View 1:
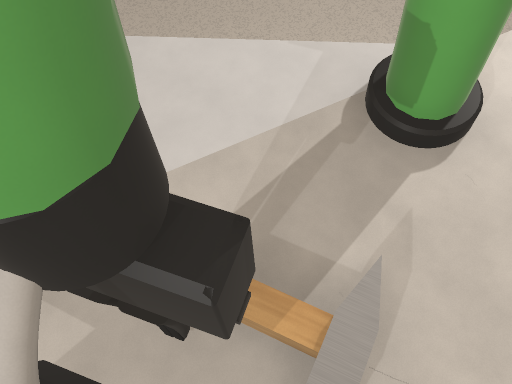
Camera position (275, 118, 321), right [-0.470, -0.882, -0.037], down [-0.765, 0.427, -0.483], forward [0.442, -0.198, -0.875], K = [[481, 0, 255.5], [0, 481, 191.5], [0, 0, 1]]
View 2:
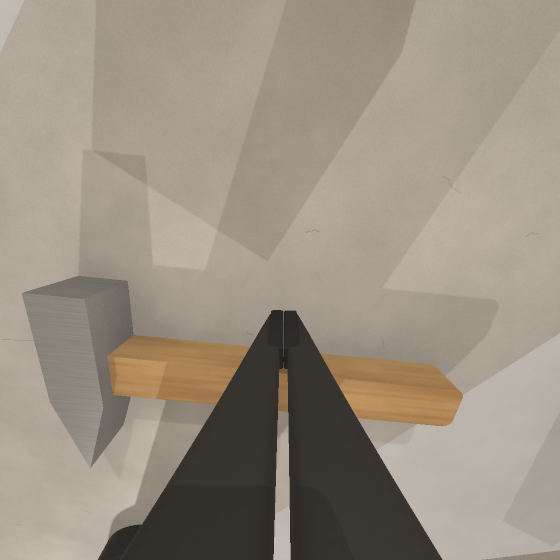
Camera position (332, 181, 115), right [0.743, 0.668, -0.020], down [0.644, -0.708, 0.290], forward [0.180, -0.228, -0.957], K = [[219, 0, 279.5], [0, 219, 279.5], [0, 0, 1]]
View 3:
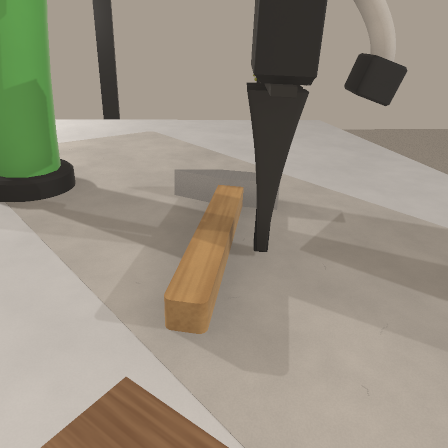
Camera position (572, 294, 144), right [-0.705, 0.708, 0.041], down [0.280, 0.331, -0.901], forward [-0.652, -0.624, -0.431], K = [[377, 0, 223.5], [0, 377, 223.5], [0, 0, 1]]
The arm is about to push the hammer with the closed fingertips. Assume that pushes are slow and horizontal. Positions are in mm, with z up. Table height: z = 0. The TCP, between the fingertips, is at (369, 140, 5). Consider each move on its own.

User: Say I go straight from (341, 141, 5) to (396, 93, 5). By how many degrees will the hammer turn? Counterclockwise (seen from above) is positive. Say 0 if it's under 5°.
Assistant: -22

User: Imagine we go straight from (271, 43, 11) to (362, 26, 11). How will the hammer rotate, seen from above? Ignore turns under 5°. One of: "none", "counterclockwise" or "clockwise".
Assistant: counterclockwise

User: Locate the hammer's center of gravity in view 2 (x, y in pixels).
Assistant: (114, 361)

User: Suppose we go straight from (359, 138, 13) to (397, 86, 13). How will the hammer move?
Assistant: It slides, and turns clockwise by about 25° (seen from above).

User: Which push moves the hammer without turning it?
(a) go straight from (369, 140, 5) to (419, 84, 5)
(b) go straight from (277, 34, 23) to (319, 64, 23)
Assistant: (b)

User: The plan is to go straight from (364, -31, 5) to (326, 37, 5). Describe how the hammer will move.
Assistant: It slides along with almost no turn.
